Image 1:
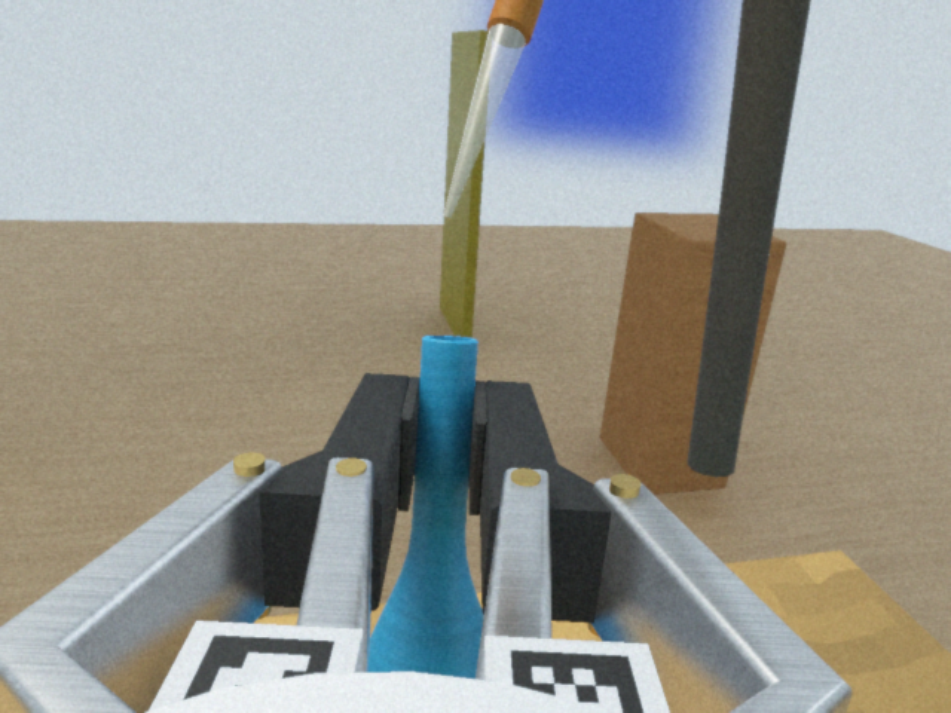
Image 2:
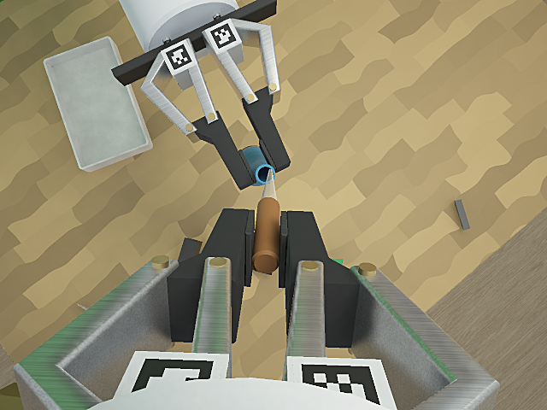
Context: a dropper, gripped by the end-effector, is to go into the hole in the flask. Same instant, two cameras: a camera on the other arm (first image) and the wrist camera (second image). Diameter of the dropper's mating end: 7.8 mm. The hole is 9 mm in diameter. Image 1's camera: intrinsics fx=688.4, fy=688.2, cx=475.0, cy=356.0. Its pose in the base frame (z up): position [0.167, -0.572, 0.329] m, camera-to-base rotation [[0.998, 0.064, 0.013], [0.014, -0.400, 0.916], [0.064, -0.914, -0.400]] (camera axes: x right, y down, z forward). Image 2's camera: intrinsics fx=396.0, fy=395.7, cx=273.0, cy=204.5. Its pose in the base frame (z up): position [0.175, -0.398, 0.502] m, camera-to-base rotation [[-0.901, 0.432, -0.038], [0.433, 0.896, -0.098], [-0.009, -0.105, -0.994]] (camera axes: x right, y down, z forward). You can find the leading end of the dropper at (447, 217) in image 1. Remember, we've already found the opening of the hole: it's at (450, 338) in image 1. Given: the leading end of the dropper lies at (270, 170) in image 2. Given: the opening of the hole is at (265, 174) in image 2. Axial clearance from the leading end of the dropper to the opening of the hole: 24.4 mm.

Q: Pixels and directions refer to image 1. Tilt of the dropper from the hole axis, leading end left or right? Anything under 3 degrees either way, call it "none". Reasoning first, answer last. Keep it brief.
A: Leading end at (447, 217)
30 mm back along its center line: (492, 82)
If it were straight, that would be at (456, 61)
The difference has a component of 37.8 px right
At about 5.02 px/mm, that's 37.8 / 5.02 = 7.5 mm
Its back end leans asin(7.5 / 30) = 14° that way, so its leading end points left
Answer: left
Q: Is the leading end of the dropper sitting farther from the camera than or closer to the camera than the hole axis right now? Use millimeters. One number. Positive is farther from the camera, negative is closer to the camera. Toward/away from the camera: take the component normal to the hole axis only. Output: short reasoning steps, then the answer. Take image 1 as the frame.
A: Leading end at (447, 217), hole at (450, 338)
Gap along the axis ≈ 24.4 mm
Pushed straight in, it lands at (439, 339)
Its miss has a component of 1.6 px closer to the camera
Scale that way ≈ 0.47 px/mm
Offset = 1.6 / 0.47 = 3.4 mm
Answer: -3.4
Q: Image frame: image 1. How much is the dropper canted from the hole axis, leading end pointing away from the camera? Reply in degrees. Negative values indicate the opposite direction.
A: -13
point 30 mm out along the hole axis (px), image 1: (459, 191)
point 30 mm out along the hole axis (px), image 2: (271, 179)
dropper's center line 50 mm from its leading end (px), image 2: (268, 216)
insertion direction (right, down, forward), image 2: [-0.12, -0.16, 0.98]
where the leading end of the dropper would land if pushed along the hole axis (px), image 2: (265, 167)
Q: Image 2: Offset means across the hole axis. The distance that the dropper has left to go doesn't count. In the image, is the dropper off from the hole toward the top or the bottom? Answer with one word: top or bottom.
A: top
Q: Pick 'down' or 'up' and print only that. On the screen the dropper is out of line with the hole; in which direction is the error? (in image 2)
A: up
